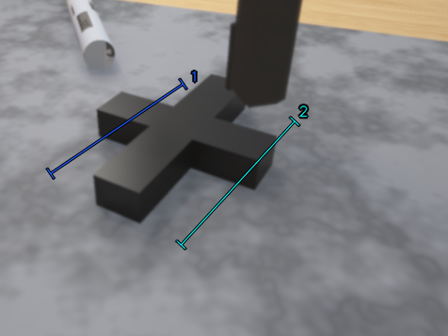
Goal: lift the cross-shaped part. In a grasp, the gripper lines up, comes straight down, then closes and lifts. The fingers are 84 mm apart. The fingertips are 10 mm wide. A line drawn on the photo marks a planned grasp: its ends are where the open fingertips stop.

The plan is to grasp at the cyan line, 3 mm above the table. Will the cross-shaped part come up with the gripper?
Yes
